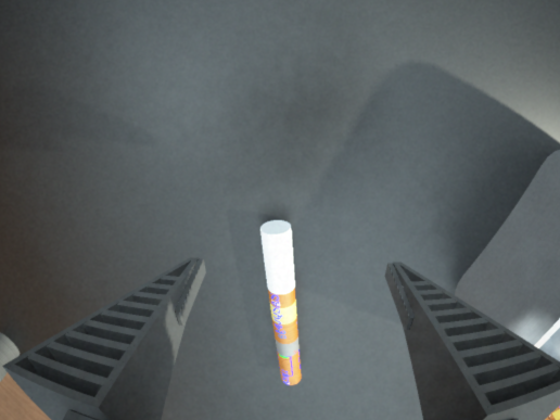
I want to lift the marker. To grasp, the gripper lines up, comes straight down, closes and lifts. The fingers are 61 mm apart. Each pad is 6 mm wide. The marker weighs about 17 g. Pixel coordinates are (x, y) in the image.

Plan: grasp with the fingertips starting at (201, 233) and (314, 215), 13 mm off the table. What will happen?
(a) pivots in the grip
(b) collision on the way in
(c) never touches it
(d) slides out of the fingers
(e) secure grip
c
